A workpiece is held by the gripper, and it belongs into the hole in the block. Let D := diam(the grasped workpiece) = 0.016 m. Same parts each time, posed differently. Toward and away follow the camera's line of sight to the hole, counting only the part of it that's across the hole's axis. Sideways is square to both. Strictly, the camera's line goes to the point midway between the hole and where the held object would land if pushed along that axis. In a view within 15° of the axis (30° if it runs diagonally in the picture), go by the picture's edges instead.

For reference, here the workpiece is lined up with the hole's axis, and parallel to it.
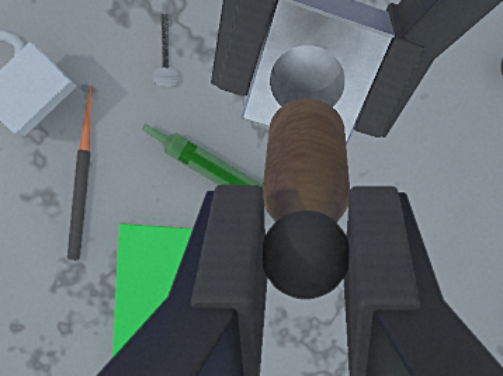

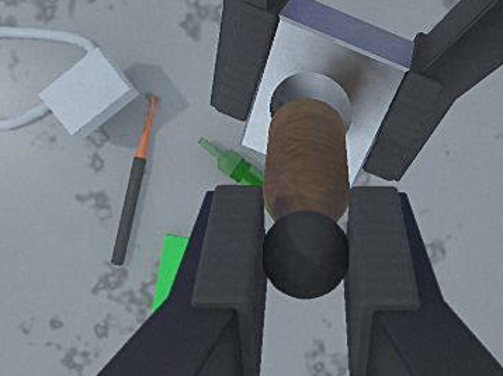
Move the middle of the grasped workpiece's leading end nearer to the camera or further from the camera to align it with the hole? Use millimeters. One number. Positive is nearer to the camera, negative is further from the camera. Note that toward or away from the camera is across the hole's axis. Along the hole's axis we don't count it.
1.5

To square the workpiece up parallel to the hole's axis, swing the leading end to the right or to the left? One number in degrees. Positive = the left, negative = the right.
-11
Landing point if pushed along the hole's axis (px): [311, 120]
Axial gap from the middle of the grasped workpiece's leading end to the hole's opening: 5.7 mm

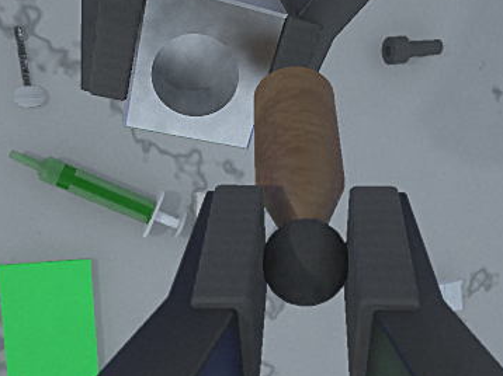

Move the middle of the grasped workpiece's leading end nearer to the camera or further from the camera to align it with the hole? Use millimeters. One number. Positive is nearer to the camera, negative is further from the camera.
4.7

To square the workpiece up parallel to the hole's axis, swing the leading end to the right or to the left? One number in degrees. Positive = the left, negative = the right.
11
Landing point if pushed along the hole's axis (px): [282, 72]
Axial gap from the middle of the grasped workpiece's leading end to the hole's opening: 12.1 mm

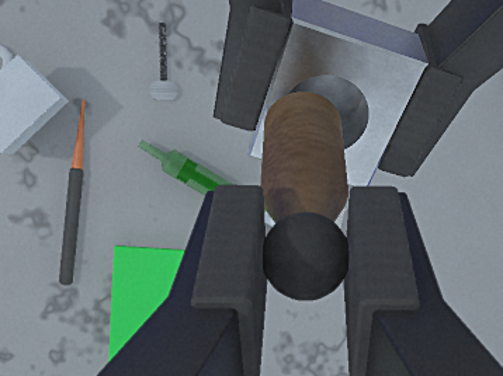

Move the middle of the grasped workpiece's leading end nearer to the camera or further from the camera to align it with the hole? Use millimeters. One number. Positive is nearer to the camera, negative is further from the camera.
1.7

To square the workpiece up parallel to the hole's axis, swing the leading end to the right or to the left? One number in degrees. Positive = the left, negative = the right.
-1
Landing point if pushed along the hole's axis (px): [302, 123]
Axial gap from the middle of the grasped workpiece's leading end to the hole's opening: 0.6 mm

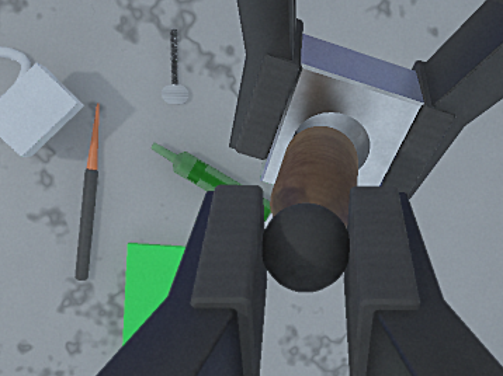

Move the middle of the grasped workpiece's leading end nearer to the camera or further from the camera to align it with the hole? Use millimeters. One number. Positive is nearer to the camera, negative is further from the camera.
-1.9

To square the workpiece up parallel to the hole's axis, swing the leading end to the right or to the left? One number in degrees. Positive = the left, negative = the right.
3
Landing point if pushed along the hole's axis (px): [320, 140]
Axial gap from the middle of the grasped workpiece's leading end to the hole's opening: 8.3 mm

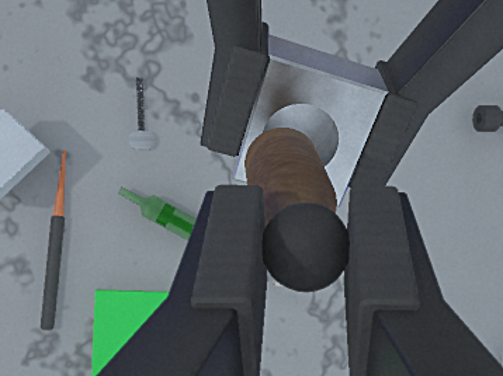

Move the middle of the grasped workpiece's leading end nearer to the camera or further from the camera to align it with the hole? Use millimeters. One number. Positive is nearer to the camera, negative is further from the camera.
-0.8

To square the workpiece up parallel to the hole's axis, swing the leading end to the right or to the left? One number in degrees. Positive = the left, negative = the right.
-5
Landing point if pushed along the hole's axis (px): [280, 139]
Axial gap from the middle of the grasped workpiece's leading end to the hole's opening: 11.9 mm

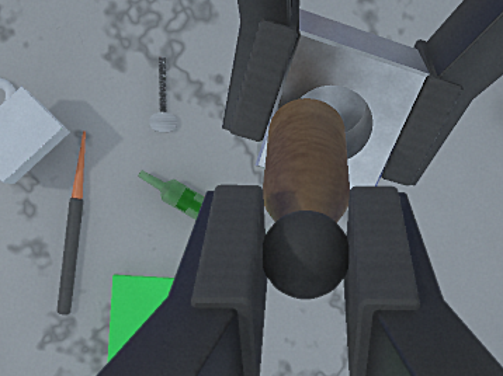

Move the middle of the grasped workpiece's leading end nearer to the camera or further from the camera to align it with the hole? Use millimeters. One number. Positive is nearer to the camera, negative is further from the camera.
-0.6

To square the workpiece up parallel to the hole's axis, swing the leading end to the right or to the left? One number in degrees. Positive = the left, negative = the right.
1
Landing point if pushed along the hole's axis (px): [306, 125]
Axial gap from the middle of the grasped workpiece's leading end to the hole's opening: 3.4 mm

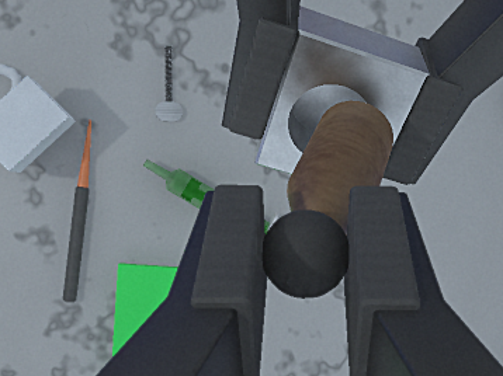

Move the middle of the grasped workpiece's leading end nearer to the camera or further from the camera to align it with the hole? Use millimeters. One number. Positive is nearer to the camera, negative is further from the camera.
0.7

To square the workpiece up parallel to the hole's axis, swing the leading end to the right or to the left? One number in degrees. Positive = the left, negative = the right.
15
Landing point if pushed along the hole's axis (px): [354, 125]
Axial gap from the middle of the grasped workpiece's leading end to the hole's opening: 4.5 mm
